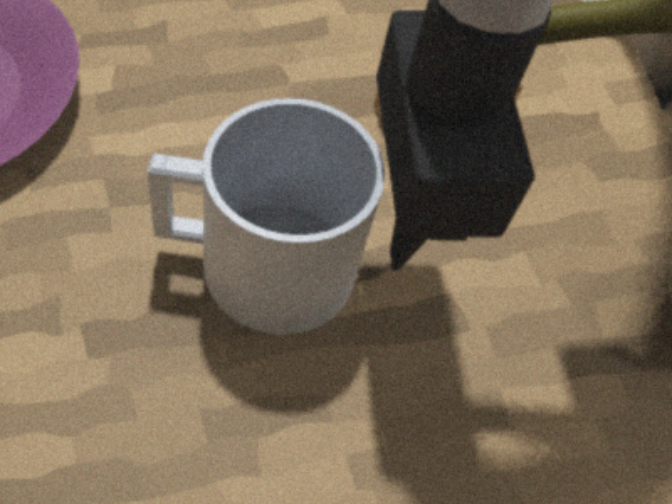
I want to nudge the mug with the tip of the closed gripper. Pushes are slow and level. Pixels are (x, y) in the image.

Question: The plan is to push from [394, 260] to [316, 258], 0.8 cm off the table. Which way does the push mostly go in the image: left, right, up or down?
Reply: left

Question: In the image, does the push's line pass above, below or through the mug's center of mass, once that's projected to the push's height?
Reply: Through it

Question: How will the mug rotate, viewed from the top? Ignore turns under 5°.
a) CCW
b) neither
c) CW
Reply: b
